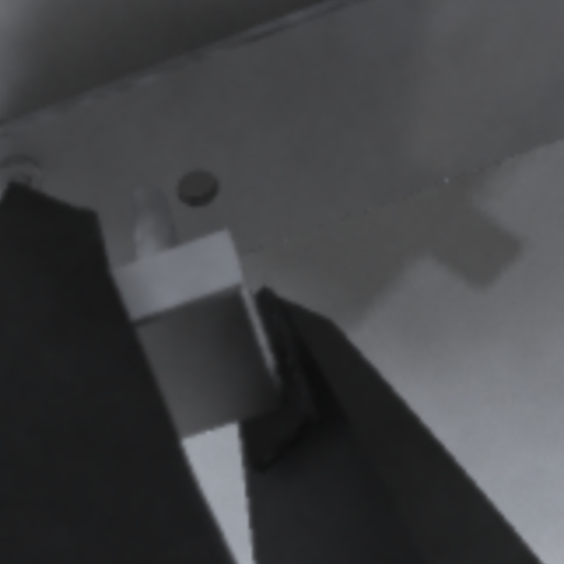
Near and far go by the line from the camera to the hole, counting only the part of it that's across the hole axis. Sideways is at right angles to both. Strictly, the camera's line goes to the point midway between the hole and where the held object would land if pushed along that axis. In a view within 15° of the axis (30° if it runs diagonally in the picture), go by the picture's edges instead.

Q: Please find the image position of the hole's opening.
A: (198, 188)
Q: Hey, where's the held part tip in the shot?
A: (147, 203)
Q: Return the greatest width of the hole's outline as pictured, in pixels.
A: 43 px
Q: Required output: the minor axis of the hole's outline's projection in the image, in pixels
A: 36 px
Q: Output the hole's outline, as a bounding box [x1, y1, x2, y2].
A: [176, 170, 219, 207]
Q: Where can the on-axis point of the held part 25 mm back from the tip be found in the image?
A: (182, 355)
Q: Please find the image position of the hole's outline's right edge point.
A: (218, 183)
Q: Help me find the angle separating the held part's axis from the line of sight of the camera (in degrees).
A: 33 degrees
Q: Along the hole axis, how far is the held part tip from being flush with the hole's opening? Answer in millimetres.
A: 9.9 mm
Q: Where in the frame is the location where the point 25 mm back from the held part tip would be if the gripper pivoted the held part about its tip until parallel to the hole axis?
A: (182, 355)
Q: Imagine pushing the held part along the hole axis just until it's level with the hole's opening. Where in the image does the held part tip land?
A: (136, 156)
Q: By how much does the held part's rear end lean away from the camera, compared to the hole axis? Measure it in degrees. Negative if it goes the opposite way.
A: 0
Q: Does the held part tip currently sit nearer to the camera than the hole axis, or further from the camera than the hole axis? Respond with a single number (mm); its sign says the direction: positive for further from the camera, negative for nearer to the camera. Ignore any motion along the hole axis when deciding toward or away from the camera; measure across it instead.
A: -6.4
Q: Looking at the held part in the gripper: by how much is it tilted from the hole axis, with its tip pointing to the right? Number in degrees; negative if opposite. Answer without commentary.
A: 0
